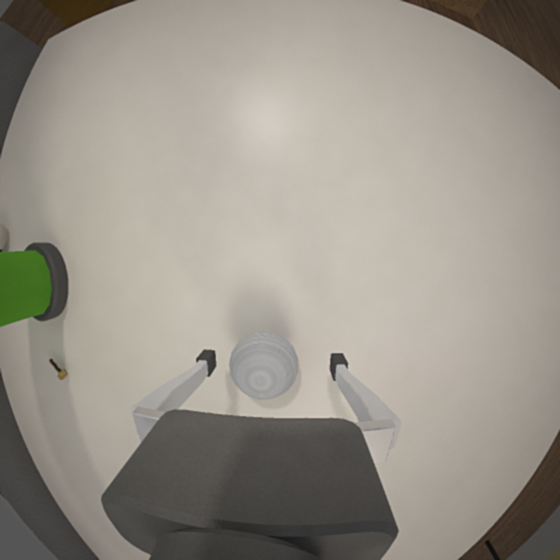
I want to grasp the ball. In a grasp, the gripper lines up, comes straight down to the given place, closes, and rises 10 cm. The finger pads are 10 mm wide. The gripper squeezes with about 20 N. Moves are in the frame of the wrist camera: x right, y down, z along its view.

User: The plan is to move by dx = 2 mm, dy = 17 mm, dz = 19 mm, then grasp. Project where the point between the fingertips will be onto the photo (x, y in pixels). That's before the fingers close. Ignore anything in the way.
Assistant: (275, 375)

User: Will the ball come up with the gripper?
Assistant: Yes
